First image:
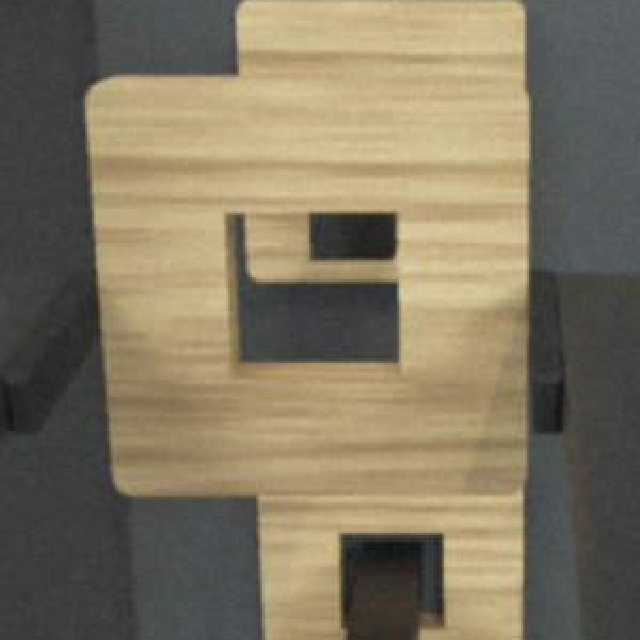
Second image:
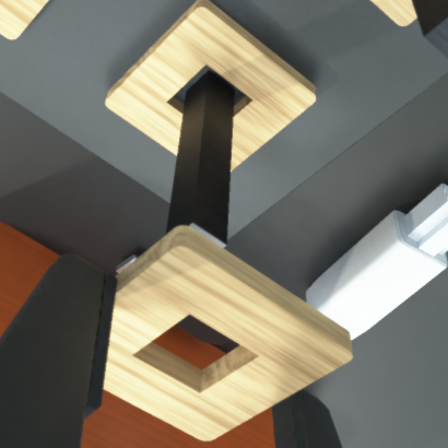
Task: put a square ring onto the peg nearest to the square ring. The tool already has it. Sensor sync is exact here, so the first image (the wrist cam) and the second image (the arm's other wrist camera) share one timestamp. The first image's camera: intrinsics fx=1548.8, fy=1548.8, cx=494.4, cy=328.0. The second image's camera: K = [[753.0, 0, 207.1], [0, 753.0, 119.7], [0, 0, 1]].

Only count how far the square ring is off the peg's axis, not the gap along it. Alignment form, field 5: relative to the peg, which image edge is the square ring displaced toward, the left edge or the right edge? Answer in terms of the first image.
Left edge
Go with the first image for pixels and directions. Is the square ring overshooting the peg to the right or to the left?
left
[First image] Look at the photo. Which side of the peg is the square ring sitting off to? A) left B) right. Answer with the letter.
A
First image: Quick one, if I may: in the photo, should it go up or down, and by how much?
Up, 1.2 mm
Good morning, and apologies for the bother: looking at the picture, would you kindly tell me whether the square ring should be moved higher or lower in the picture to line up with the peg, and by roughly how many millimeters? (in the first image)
Higher, by 1.2 mm
